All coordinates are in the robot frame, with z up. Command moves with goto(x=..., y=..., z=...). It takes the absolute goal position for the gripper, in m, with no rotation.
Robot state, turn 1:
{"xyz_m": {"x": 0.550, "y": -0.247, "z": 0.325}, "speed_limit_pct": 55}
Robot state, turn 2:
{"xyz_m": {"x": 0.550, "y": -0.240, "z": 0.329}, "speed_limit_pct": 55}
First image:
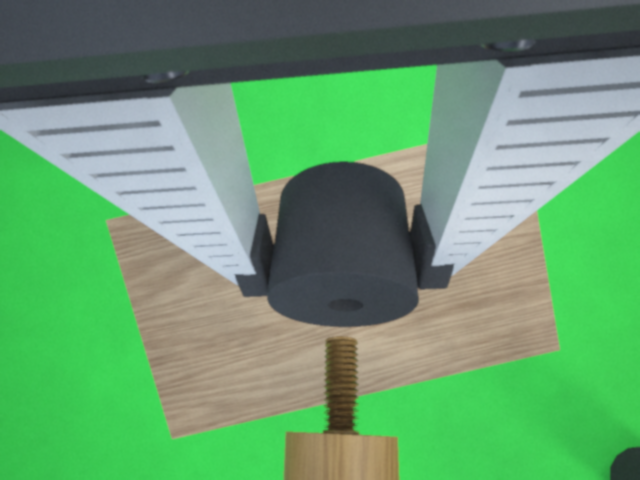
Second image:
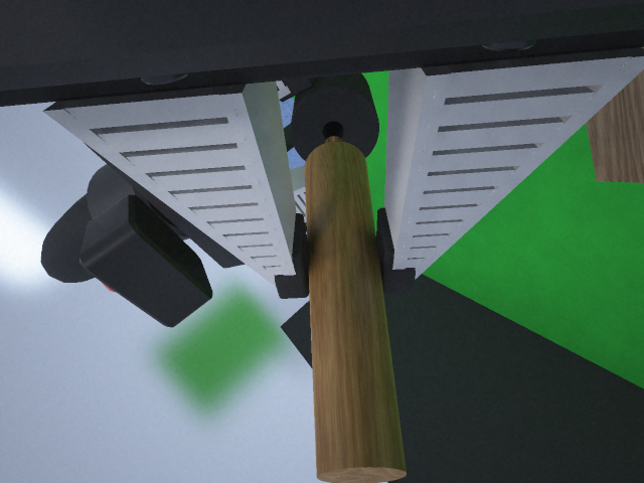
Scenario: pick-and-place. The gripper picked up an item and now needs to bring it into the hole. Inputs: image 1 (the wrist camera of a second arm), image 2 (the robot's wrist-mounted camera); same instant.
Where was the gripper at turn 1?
{"x": 0.550, "y": -0.247, "z": 0.325}
